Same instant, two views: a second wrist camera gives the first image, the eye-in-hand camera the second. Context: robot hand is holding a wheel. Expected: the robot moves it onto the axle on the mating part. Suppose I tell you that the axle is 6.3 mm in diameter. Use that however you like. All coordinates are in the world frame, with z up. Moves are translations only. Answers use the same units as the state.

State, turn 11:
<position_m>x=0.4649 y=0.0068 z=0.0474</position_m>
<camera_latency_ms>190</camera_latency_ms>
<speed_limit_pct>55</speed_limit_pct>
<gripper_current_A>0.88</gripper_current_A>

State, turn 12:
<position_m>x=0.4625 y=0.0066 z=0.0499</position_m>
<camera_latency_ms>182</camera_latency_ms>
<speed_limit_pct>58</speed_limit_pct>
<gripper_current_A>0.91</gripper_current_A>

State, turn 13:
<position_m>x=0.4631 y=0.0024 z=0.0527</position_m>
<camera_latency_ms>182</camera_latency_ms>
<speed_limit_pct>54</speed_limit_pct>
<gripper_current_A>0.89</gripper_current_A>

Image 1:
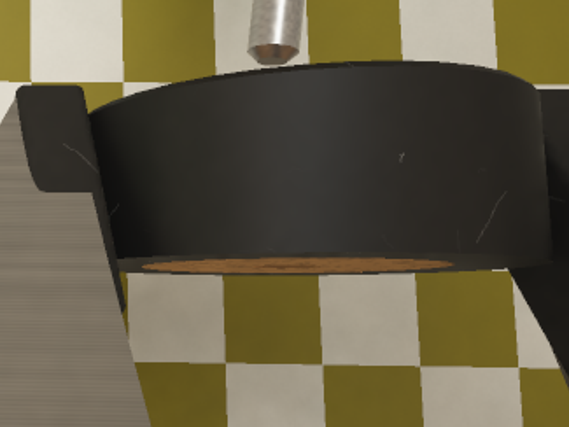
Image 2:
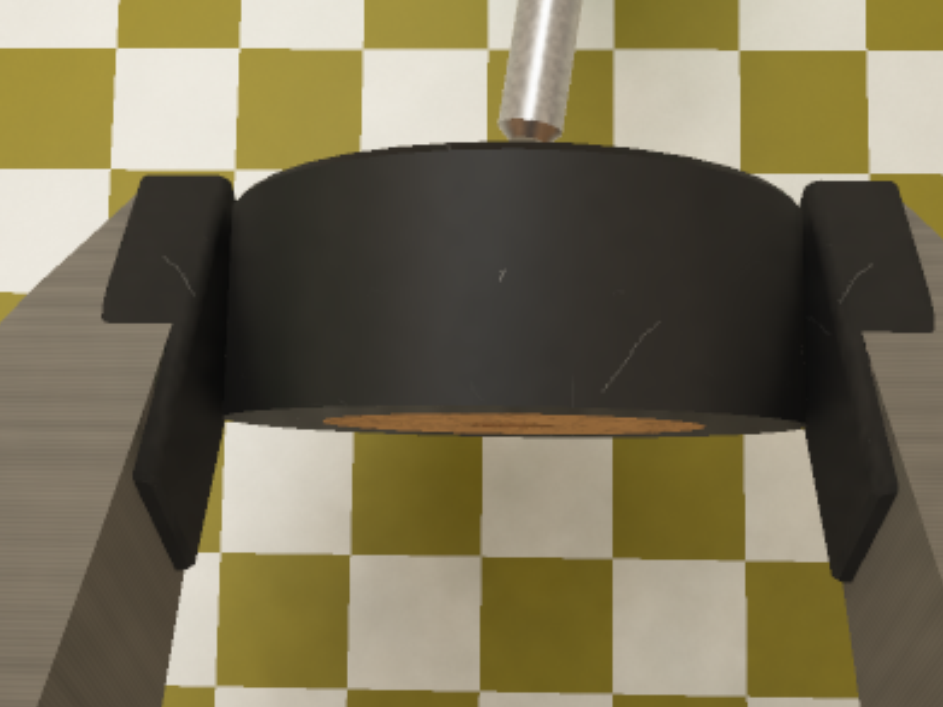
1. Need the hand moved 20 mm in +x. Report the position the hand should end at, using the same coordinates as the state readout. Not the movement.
x=0.4831 y=0.0024 z=0.0527
